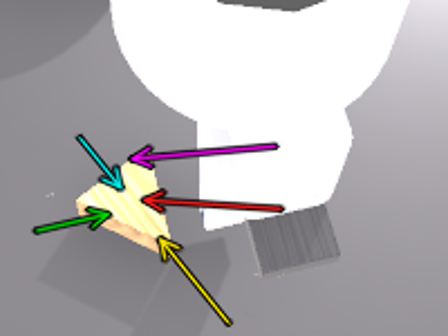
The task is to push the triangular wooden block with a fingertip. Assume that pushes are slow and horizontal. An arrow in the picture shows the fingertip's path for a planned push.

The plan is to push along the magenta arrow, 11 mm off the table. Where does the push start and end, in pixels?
From [275, 146] to [132, 158]

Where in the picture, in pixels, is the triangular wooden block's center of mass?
[132, 204]

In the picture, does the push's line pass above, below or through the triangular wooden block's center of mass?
Above it

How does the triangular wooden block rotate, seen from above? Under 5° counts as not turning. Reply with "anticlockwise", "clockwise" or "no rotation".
anticlockwise
